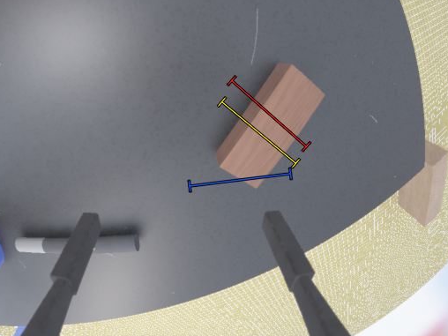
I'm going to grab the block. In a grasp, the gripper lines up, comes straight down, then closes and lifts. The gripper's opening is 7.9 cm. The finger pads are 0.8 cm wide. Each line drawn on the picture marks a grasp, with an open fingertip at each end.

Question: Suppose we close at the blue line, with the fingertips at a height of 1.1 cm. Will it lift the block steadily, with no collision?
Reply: No.
